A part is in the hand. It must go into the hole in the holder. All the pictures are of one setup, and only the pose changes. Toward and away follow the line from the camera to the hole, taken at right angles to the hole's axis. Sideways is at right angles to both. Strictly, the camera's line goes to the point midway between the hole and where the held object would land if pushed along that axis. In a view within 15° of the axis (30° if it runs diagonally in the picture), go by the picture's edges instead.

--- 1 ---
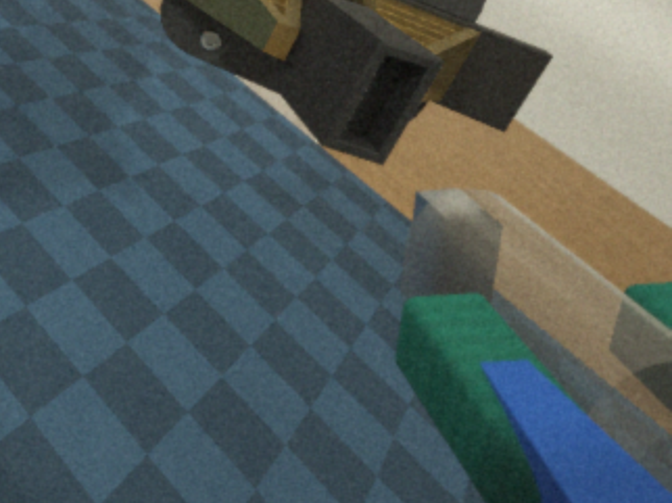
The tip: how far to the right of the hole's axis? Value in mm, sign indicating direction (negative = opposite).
-7.2

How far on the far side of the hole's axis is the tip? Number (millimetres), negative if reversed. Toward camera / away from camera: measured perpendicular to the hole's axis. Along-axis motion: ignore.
3.0
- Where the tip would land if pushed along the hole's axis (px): [356, 149]

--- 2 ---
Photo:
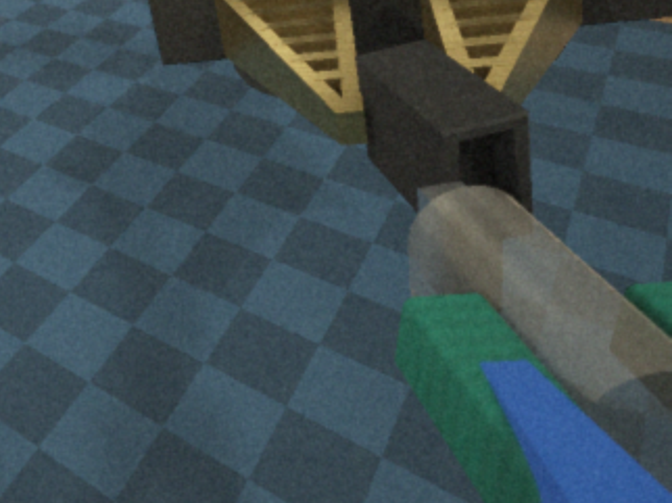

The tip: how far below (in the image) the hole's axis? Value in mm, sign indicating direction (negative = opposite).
7.8

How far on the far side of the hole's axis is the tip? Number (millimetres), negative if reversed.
-2.2
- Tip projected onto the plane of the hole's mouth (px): [428, 214]
